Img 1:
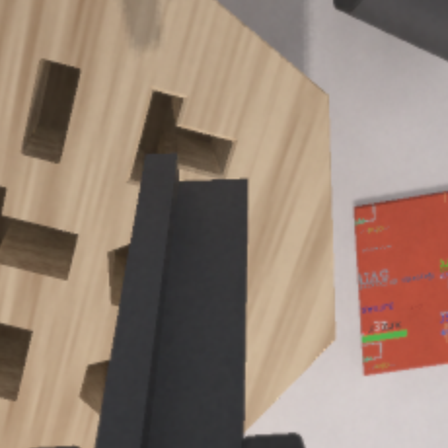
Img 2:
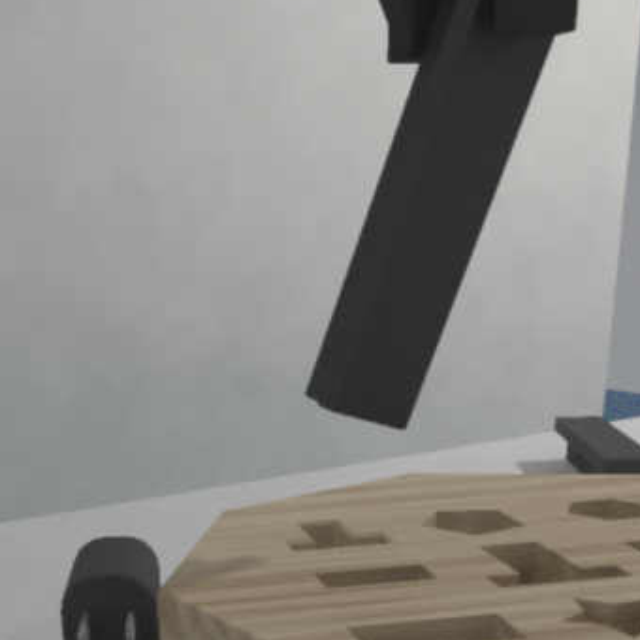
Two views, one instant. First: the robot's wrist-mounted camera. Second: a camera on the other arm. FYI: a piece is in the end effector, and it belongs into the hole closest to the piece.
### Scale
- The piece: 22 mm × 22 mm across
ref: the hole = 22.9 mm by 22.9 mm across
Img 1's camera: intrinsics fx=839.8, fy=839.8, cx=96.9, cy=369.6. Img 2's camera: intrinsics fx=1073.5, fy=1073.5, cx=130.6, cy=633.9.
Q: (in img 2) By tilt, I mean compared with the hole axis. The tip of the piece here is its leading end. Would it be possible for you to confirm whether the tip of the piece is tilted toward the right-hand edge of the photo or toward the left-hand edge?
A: It is tilted toward the left-hand edge.
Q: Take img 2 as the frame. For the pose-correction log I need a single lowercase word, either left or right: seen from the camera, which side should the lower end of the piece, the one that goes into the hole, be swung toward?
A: right
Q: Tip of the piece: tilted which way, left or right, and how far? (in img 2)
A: 19° to the left
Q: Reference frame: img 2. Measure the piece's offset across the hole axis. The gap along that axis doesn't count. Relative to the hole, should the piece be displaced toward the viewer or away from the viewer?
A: Toward the viewer
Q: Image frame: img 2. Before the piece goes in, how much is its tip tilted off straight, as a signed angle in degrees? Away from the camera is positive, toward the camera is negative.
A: -5°
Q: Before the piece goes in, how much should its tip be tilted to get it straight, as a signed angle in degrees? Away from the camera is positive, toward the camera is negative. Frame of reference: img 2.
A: +5°
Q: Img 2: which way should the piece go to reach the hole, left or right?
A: left
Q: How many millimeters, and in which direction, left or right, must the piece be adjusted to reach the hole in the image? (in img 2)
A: 2.7 mm, left
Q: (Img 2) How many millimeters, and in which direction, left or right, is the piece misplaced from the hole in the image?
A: 2.7 mm, right
